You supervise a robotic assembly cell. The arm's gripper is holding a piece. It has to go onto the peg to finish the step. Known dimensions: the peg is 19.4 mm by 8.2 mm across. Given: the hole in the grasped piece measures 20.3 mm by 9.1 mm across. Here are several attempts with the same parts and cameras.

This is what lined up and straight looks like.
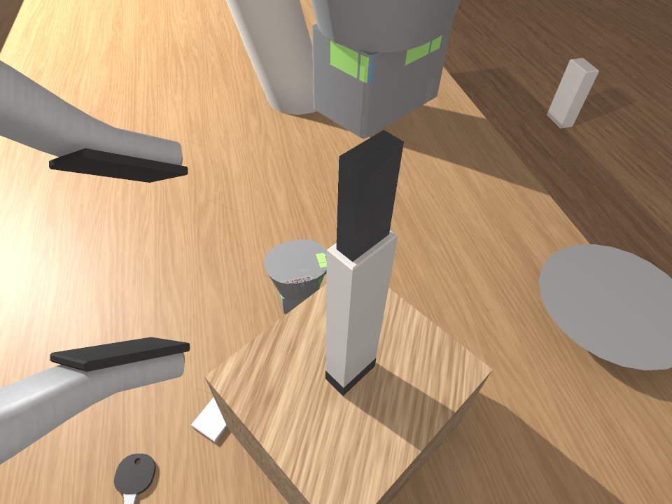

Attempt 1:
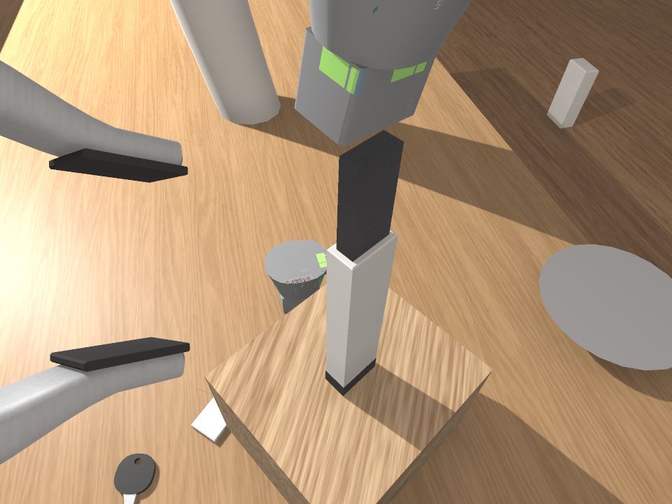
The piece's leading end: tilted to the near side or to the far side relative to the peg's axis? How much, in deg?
0°
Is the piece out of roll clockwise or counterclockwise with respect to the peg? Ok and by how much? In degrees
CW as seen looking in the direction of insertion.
0°
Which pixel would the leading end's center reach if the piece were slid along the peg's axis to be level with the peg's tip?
(354, 147)
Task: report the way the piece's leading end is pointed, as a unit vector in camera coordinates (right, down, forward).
[-0.19, 0.62, 0.76]
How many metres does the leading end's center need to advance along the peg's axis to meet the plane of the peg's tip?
0.0122 m

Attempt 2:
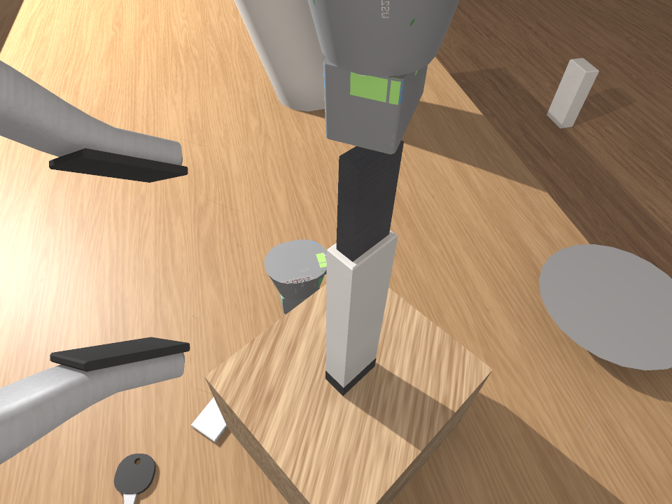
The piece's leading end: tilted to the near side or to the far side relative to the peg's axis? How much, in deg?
Far side, 4°
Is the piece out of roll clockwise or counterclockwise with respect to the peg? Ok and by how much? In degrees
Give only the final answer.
Counterclockwise, 25°
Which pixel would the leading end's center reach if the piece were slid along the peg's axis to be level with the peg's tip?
(373, 148)
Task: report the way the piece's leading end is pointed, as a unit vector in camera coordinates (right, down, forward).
[0.01, 0.60, 0.80]
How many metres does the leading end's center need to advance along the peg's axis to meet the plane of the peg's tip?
0.0118 m

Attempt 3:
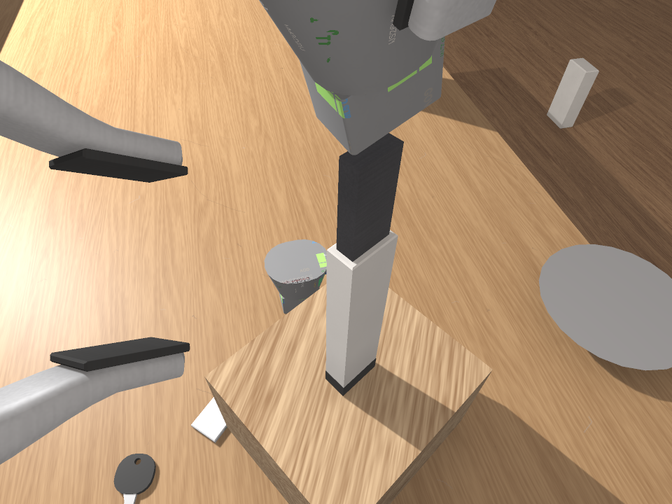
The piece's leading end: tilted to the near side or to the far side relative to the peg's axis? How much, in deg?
Far side, 18°
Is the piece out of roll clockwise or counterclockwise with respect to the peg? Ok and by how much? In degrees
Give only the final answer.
Clockwise, 11°
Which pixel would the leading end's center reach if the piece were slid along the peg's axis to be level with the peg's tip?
(373, 144)
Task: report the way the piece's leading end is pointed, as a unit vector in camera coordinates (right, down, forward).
[0.16, 0.40, 0.90]
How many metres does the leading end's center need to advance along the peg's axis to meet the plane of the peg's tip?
0.0129 m

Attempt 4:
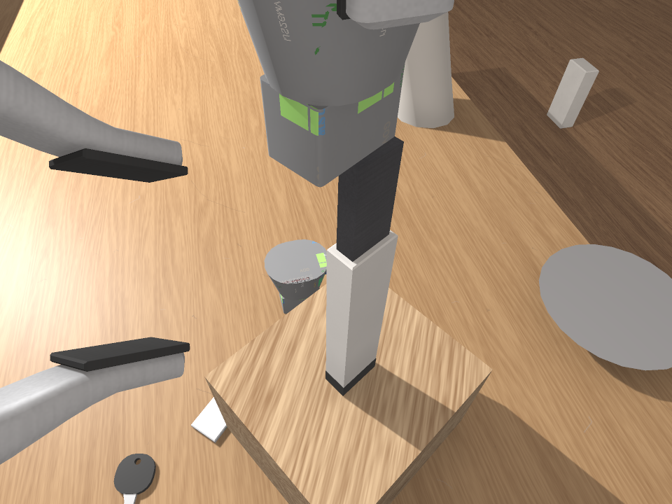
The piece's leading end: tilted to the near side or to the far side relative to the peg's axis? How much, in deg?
0°
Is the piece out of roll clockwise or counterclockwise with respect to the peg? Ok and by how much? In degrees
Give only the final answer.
Counterclockwise, 4°
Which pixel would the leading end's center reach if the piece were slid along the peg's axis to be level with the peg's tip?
(333, 172)
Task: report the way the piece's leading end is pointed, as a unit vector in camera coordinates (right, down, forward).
[-0.02, 0.65, 0.76]
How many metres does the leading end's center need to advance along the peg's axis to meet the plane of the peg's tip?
0.0091 m

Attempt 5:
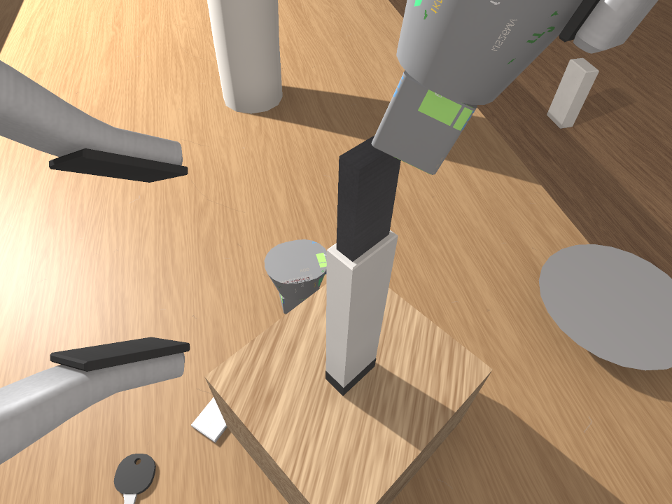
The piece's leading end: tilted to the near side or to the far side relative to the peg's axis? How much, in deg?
Near side, 3°
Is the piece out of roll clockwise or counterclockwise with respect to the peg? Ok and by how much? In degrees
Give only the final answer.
Counterclockwise, 27°
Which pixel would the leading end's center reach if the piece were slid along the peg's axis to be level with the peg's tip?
(410, 147)
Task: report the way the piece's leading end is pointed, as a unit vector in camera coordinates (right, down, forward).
[-0.31, 0.62, 0.72]
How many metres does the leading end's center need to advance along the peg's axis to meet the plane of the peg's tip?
0.0047 m

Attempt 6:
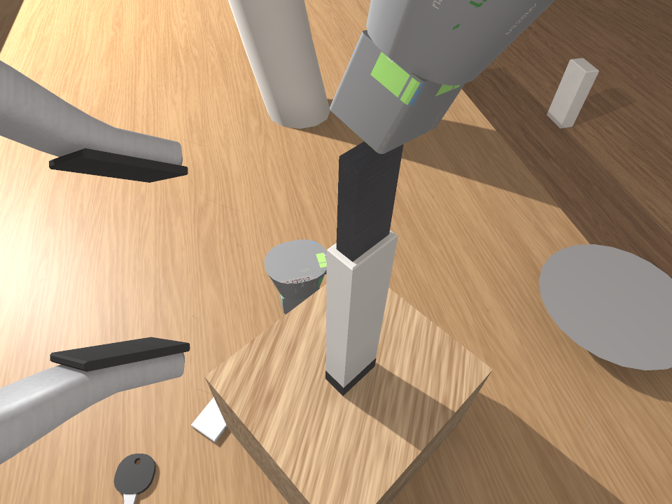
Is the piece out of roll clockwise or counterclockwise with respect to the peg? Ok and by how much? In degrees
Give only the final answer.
Counterclockwise, 4°
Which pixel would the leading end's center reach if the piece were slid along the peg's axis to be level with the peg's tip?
(381, 152)
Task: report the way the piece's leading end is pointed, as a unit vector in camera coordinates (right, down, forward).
[-0.37, 0.60, 0.71]
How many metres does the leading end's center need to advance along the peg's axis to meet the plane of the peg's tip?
0.0113 m

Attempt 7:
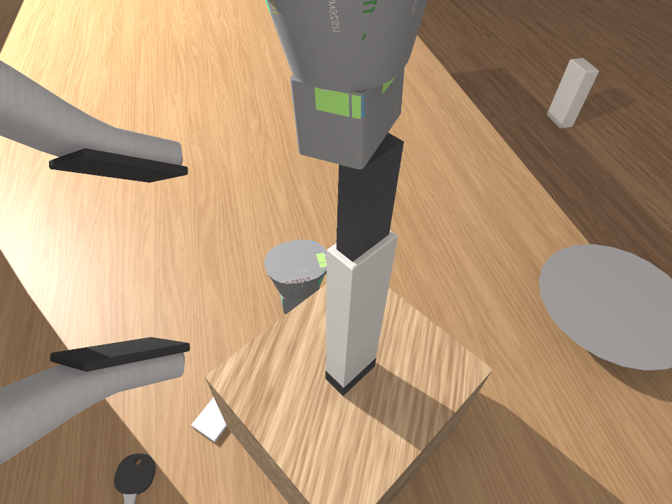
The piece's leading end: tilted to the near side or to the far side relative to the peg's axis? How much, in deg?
Near side, 1°
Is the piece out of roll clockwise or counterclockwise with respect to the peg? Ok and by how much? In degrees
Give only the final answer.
Counterclockwise, 21°
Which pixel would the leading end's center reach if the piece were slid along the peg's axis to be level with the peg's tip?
(351, 151)
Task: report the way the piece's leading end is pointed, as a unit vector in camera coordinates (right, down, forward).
[0.04, 0.67, 0.74]
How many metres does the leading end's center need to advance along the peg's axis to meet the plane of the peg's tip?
0.0066 m
